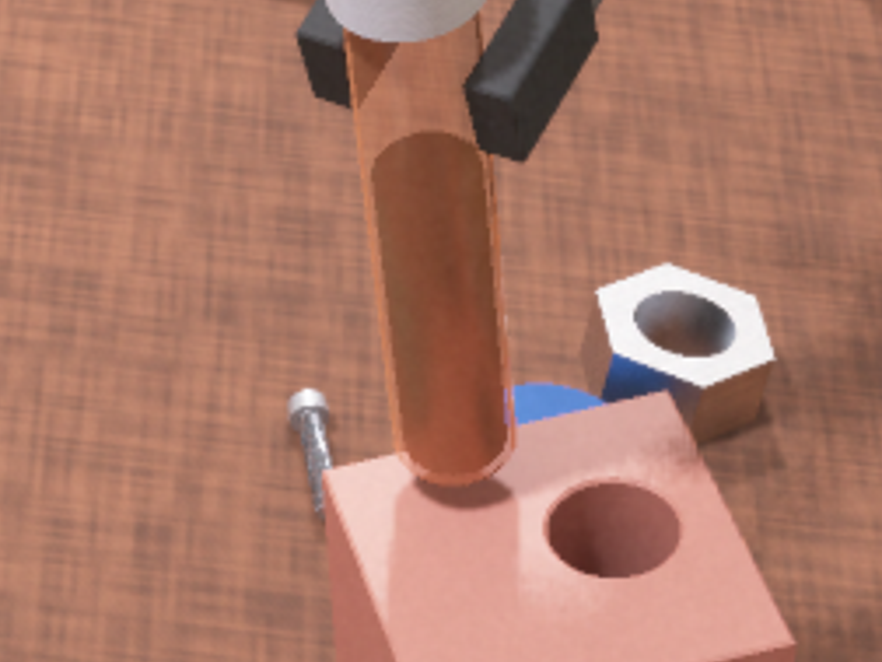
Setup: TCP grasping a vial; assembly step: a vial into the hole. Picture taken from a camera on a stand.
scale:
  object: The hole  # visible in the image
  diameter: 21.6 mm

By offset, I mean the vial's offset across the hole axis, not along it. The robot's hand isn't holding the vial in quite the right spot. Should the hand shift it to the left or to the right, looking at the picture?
It should shift it to the right.

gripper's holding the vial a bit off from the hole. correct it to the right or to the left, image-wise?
to the right

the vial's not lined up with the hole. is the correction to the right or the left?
to the right

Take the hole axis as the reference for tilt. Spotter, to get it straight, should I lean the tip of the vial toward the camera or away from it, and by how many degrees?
Toward the camera, 4°

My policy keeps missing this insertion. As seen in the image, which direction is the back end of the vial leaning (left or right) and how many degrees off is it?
Left, 2 degrees

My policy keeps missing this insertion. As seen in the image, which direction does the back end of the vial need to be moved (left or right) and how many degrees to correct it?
Right, 2 degrees

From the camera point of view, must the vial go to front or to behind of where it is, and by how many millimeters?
To front, 13.4 mm

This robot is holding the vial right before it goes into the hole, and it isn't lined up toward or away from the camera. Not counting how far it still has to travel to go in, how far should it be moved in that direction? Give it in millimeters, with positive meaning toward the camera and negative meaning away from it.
+13.4 mm

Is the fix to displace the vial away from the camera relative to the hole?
No
